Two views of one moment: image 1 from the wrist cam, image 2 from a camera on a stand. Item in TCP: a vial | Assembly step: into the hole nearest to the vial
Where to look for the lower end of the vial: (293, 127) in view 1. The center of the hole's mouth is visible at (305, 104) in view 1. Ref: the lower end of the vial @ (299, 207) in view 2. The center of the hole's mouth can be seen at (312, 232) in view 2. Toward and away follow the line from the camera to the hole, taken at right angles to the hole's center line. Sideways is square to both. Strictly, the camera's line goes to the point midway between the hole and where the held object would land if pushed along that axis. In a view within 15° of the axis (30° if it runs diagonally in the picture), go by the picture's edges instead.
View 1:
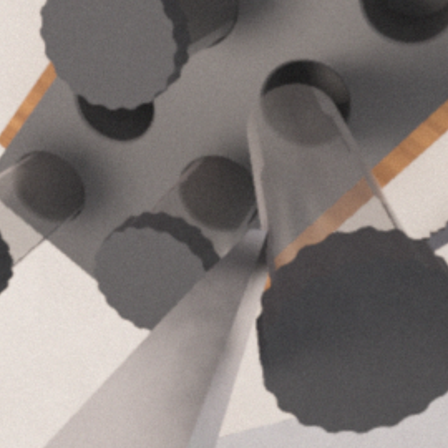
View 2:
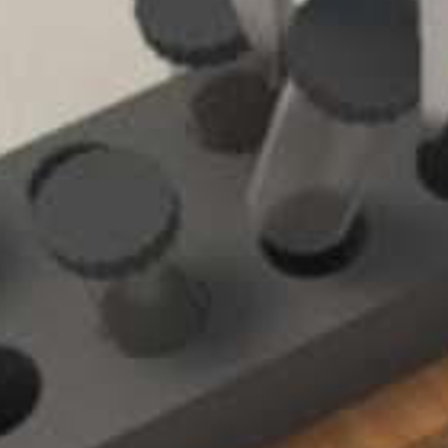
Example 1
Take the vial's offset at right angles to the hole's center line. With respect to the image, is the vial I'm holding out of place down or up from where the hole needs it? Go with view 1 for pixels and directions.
down
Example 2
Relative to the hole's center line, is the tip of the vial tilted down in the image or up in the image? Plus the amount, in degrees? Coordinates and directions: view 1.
up, 0.8 deg
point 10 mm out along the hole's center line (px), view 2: (305, 211)
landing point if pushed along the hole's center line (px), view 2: (309, 237)
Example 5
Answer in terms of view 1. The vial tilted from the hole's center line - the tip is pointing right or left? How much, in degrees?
left, 21.2 deg
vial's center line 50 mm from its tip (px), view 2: (335, 118)
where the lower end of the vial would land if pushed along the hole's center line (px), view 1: (304, 109)
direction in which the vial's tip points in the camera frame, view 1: [-0.17, -0.36, 0.92]
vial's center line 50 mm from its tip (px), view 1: (325, 220)
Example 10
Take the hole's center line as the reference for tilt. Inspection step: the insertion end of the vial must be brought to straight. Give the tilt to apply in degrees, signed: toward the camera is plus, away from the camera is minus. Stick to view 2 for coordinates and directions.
13.8°
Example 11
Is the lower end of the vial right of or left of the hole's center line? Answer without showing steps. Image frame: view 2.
left
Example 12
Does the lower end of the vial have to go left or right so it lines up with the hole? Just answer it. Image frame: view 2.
right
